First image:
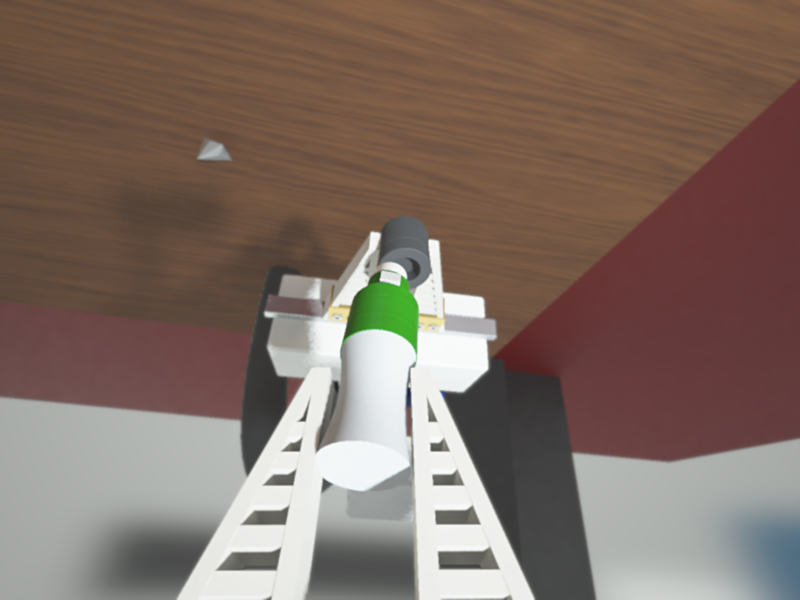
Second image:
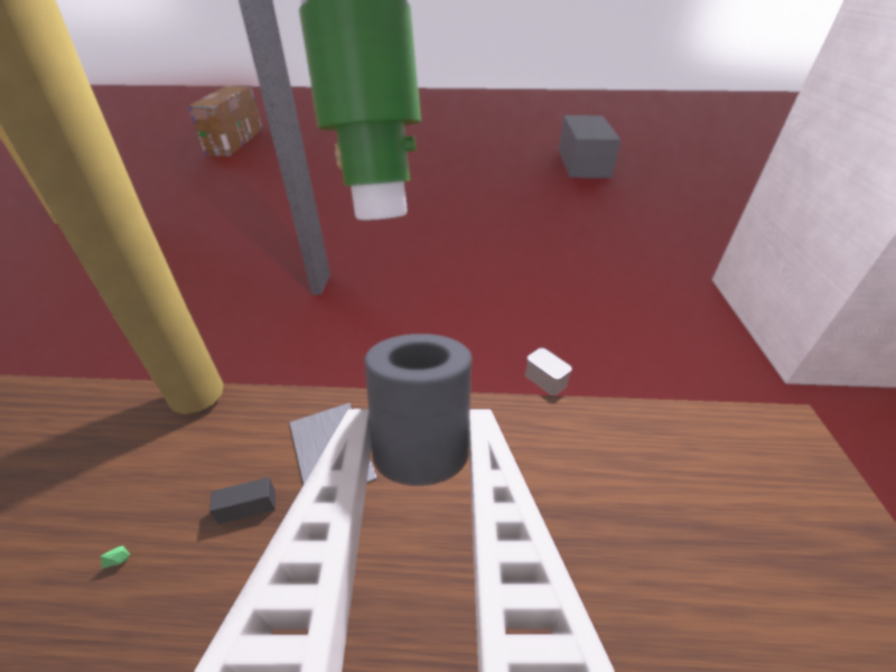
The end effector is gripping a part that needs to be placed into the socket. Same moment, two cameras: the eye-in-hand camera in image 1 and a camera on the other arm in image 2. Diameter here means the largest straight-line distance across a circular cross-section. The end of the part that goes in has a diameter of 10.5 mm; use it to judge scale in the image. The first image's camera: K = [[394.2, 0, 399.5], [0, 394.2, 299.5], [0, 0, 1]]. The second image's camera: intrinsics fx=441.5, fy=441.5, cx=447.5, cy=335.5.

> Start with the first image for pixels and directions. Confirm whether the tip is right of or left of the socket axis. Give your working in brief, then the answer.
Tip at [390, 275], socket at [405, 270]
Gap along the axis ≈ 24.3 mm
Pushed straight in, it lands at [390, 233]
Its miss has a component of 13.9 px left
Scale that way ≈ 2.62 px/mm
Offset = 13.9 / 2.62 = 5.3 mm
So: Left
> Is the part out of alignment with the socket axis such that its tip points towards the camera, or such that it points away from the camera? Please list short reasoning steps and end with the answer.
If it were straight, the part would be seen about 39° from end-on
It's seen about 36° from end-on
Its rear end leans 39 - 36 = 3° towards the camera, so its tip points away from the camera
So: Away
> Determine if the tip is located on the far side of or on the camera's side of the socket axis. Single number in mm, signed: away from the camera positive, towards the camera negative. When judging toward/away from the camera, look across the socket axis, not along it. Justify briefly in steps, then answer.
The first image: tip at [390, 275], socket at [405, 270]
The second image: tip at [381, 215], socket at [418, 354]
Let g be the gap along the axis, d the offset away from the first image's camera, and s the offset to the right in the first image
s ≈ -5.3 mm
In the first image it looks 1.5 mm out along the axis: 0.62 g + 0.79 d + 0.02 s = 1.5
In the second image it looks 29.1 mm out along the axis: 0.9 g - 0.44 d + 0.04 s = 29.1
Solving: g = 24.3 mm, d = -17.0 mm
So: -17.0
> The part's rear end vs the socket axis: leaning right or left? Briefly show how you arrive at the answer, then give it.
Tip at [390, 275]
50 mm back along its center line: [371, 405]
If it were straight, that would be at [387, 413]
The difference has a component of 16.0 px left
At about 4.43 px/mm, that's 16.0 / 4.43 = 3.6 mm
Its rear end leans asin(3.6 / 50) = 4° that way, so its tip points right
So: Left
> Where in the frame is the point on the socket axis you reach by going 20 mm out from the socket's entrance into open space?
[406, 304]
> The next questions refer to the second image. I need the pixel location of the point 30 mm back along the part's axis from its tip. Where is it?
[360, 47]
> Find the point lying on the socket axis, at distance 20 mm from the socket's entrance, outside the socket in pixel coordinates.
[416, 254]
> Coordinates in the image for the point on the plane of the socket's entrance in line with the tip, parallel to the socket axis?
[387, 323]
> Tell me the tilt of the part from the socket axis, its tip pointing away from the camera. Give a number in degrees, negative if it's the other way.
-3
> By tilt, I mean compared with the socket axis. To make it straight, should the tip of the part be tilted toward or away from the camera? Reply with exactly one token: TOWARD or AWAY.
AWAY
